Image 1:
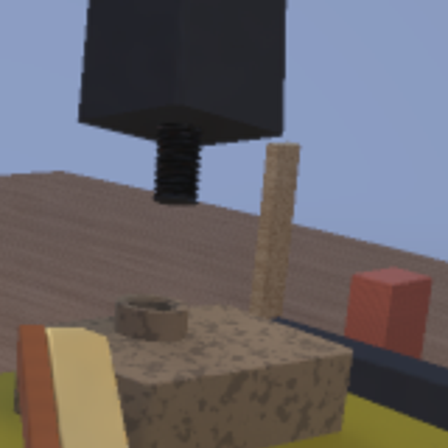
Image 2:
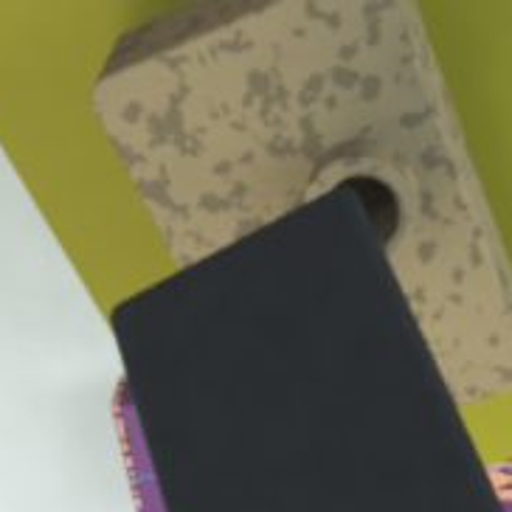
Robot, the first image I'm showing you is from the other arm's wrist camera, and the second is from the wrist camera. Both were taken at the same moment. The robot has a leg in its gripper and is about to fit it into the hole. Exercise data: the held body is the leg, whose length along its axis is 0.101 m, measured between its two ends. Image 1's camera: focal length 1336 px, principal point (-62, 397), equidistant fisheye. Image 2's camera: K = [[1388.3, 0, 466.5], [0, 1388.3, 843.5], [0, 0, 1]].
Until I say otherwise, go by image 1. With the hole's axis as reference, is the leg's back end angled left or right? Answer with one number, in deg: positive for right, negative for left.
-1
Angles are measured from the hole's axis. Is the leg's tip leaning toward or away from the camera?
It's leaning toward the camera.
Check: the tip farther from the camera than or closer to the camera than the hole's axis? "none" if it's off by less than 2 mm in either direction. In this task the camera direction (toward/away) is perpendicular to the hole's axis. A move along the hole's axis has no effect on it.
closer
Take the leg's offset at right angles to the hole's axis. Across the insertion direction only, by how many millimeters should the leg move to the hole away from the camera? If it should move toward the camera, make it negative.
+11.6 mm
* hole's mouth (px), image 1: (152, 303)
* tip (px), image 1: (175, 202)
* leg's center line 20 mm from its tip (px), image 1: (181, 109)
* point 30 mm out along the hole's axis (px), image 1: (164, 168)
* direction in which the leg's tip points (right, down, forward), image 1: [-0.08, 1.00, 0.01]
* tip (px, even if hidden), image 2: (259, 285)
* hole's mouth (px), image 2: (362, 217)
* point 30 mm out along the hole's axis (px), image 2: (349, 318)
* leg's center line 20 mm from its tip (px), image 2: (293, 374)
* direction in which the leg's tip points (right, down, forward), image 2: [-0.29, -0.77, 0.57]
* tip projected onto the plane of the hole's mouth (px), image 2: (277, 205)
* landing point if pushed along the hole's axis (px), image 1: (164, 317)
